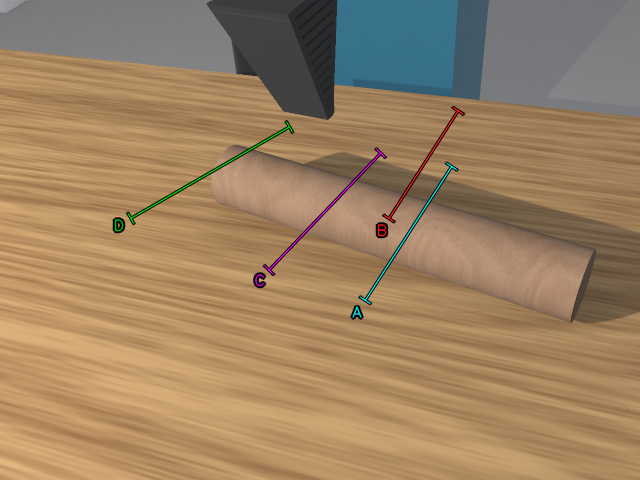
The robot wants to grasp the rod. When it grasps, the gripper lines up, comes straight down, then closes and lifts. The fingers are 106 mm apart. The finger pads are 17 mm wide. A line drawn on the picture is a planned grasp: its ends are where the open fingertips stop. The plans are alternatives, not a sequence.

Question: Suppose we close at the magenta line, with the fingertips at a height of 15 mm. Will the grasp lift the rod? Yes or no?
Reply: Yes

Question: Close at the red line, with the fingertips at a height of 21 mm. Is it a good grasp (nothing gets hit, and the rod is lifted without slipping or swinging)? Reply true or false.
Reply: false

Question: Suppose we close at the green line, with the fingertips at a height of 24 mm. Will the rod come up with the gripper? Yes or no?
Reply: No
